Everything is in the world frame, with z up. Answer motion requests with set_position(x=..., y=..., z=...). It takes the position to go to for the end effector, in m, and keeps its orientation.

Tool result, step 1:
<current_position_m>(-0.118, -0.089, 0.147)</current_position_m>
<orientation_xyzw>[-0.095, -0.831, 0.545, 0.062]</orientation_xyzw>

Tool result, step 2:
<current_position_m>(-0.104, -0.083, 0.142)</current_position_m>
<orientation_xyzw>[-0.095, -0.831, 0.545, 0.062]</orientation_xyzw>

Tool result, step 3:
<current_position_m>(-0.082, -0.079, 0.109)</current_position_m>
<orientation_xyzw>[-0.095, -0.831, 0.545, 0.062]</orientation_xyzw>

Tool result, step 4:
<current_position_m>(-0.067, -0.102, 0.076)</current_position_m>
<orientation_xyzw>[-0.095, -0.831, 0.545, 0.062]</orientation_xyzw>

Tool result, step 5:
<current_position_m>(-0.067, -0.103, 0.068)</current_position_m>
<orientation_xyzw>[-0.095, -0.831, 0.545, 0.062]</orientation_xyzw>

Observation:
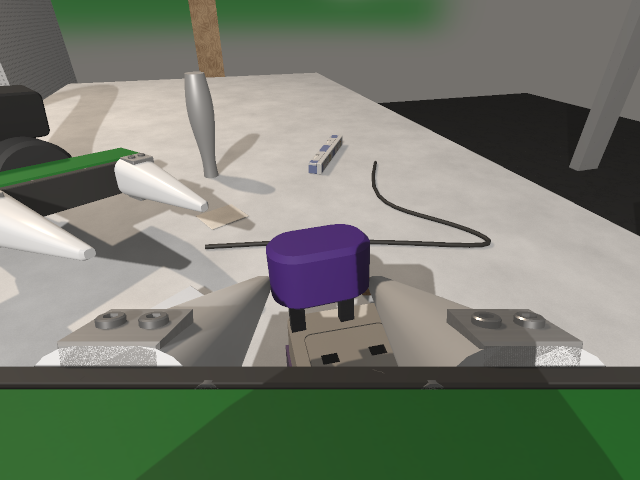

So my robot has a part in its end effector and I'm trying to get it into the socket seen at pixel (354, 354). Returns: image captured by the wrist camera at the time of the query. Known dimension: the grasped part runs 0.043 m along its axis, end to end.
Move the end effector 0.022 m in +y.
set_position(x=-0.067, y=-0.081, z=0.068)
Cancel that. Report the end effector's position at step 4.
(-0.067, -0.102, 0.076)
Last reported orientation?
[-0.095, -0.831, 0.545, 0.062]
